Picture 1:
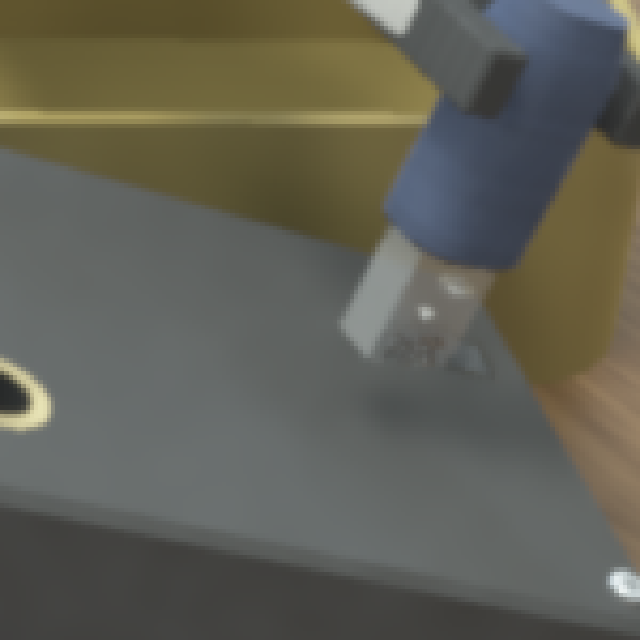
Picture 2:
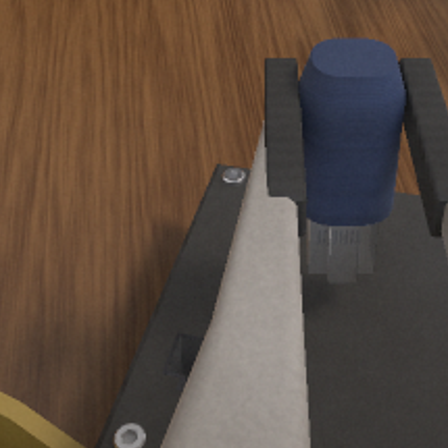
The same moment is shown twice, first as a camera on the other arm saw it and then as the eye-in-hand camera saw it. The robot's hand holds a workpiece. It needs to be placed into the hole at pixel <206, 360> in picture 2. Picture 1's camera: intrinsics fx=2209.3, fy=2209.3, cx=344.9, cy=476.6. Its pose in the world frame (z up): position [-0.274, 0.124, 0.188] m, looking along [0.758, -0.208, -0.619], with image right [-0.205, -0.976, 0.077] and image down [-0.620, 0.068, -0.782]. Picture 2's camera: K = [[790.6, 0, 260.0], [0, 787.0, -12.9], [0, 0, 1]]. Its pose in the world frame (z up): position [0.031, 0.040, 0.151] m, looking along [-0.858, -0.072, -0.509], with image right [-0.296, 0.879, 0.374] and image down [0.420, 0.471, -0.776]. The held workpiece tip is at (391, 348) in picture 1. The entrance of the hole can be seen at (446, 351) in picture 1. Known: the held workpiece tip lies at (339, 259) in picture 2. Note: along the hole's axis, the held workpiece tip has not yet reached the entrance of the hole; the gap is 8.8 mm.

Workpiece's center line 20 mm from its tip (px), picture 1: (469, 200)
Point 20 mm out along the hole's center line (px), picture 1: (522, 222)
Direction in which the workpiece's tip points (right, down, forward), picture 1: [-0.42, 0.79, 0.45]
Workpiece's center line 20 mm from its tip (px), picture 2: (345, 177)
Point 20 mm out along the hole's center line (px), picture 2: (202, 277)
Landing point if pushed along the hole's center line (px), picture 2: (337, 293)
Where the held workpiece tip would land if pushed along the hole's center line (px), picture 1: (357, 408)

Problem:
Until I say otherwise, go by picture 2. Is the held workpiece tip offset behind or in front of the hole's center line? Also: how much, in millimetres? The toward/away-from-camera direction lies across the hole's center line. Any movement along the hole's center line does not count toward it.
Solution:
14.7 mm behind

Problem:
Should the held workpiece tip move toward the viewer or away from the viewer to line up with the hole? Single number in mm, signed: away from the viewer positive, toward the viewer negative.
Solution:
-14.7

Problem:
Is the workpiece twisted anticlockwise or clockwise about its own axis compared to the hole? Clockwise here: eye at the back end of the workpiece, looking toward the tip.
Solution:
Anticlockwise

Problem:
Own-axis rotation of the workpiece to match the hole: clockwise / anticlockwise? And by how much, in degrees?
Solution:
13° clockwise

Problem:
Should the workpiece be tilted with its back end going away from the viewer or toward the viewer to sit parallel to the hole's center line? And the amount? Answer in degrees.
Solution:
2° away

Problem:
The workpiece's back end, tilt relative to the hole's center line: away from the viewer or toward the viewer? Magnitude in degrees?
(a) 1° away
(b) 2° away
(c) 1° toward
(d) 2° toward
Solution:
d

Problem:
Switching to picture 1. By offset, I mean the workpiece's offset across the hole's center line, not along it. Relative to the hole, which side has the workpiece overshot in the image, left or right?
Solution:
Left

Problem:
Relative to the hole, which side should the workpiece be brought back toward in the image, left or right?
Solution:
Right

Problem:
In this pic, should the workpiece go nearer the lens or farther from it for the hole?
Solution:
Farther
